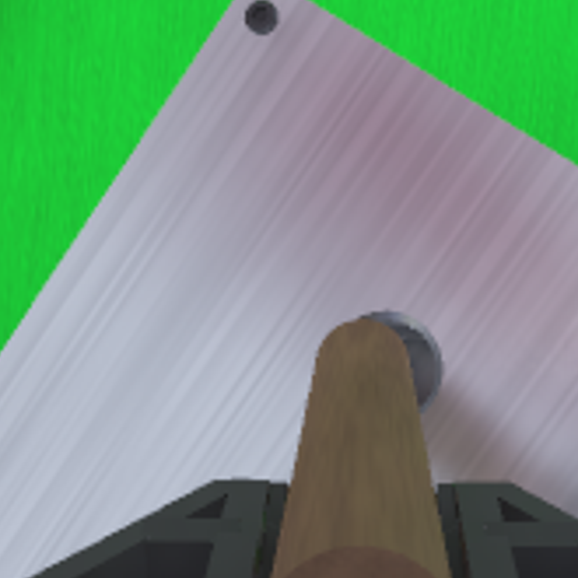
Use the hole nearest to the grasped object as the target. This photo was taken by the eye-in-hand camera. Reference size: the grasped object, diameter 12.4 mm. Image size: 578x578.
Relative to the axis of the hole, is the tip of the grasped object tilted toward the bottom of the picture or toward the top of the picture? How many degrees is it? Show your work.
Tip at (362, 365)
50 mm back along its center line: (361, 466)
If it were straight, that would be at (239, 307)
The difference has a component of 159.4 px toward the bottom of the picture
At about 10.65 px/mm, that's 159.4 / 10.65 = 15.0 mm
Its back end leans asin(15.0 / 50) = 17° that way, so its tip points toward the top of the picture
So: up, 17 degrees

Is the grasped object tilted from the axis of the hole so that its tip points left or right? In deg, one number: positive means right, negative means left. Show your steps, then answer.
Tip at (362, 365)
50 mm back along its center line: (361, 466)
If it were straight, that would be at (239, 307)
The difference has a component of 111.7 px right
At about 10.28 px/mm, that's 111.7 / 10.28 = 10.9 mm
Its back end leans asin(10.9 / 50) = 13° that way, so its tip points left
So: -13

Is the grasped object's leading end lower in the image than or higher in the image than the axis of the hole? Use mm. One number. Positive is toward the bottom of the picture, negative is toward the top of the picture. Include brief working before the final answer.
Tip at (362, 365), hole at (383, 370)
Gap along the axis ≈ 2.4 mm
Pushed straight in, it lands at (366, 367)
Its miss has a component of 3.3 px toward the top of the picture
Scale that way ≈ 7.44 px/mm
Offset = 3.3 / 7.44 = 0.4 mm
So: -0.4
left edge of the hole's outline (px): (332, 371)
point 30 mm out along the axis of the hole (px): (324, 341)
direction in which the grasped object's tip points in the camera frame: [0.06, -0.22, 0.97]
